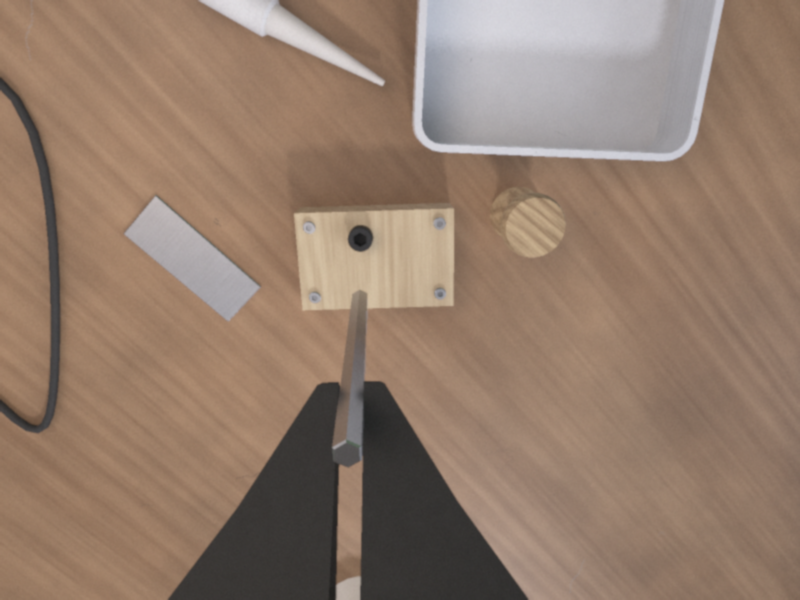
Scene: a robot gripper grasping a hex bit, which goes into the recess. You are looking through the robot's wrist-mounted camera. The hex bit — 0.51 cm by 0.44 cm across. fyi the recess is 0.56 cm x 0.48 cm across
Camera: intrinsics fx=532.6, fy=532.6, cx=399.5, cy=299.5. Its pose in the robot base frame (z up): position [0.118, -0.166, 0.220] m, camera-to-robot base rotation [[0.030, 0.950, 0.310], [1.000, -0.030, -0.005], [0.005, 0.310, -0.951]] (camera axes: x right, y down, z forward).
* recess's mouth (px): (360, 239)
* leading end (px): (360, 297)
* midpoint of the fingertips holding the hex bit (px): (352, 385)
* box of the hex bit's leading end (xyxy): [352, 289, 367, 305]
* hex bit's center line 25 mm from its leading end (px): (357, 328)
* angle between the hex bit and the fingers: 42°
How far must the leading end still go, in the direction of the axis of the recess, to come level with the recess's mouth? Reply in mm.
Unclear when looking along the axis: roughly 39 to 60 mm. A look from the side would help.
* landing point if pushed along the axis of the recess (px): (368, 257)
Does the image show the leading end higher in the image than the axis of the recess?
no
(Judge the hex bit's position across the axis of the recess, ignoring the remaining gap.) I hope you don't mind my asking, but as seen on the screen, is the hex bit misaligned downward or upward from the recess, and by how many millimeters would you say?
Downward, 6.9 mm
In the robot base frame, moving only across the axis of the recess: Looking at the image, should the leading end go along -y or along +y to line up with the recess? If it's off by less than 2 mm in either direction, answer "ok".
-y
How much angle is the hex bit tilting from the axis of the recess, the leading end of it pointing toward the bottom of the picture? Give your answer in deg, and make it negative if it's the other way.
0
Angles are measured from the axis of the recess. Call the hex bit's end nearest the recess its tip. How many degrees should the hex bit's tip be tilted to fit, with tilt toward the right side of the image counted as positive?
2°
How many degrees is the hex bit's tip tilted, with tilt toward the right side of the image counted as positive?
-2°
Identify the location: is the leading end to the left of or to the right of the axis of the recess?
right
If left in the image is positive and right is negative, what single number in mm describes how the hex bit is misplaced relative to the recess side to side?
-3.2 mm
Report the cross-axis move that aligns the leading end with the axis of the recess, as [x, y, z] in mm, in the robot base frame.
[-7.0, -3.0, 0.0]
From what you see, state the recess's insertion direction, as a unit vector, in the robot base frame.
[0.00, 0.00, -1.00]
